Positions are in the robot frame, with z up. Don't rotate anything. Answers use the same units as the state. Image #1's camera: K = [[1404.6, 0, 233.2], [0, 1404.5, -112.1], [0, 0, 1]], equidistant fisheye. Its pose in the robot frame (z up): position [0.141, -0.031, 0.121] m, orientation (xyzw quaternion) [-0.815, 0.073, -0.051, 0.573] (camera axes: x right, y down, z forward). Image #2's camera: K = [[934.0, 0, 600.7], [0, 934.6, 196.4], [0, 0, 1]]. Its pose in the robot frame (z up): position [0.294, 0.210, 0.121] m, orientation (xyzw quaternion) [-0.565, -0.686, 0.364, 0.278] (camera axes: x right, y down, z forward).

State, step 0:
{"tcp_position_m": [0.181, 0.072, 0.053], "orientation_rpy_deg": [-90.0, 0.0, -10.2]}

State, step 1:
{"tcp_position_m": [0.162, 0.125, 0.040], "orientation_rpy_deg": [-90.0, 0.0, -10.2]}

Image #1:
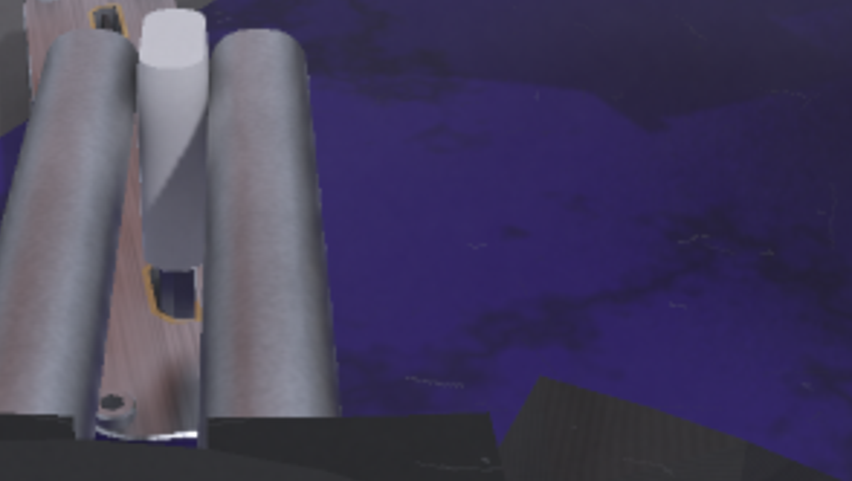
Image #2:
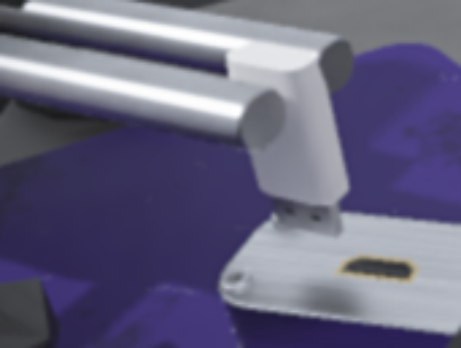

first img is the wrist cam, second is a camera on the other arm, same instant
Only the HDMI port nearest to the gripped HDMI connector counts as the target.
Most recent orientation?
[-90.0, 0.0, -10.2]

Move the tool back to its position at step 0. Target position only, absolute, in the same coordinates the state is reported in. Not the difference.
[0.181, 0.072, 0.053]
